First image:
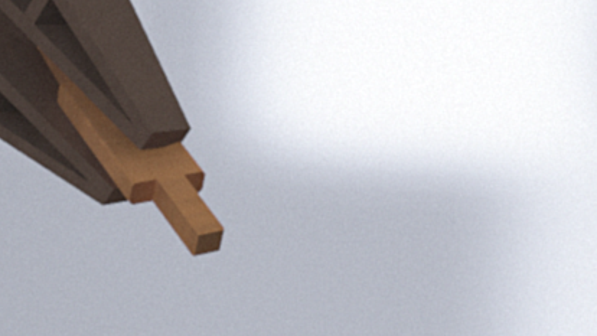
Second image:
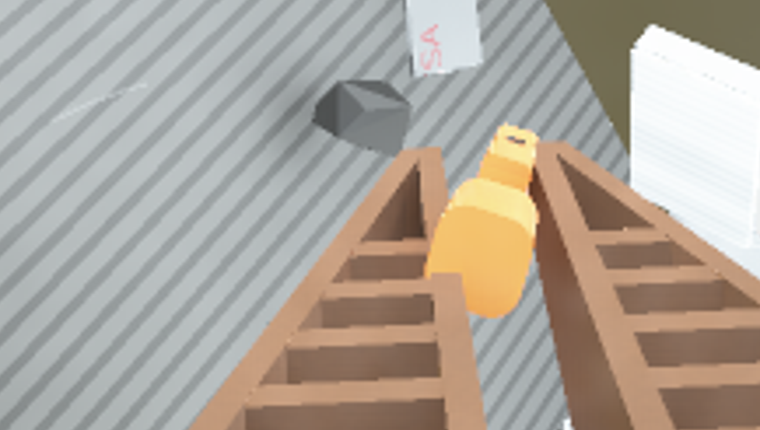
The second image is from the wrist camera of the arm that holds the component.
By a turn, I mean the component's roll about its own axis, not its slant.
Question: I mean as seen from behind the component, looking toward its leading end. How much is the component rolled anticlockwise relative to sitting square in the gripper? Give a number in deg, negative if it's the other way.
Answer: -19
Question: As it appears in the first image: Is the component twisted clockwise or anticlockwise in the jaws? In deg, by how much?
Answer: 19° anticlockwise
